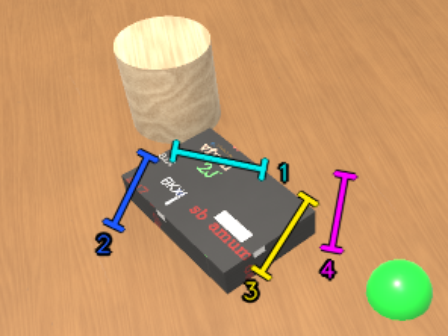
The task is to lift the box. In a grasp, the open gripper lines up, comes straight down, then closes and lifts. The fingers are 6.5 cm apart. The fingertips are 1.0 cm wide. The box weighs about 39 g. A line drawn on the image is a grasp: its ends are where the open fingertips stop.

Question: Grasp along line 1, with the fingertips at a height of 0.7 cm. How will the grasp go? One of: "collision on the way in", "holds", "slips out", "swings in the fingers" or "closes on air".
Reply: slips out
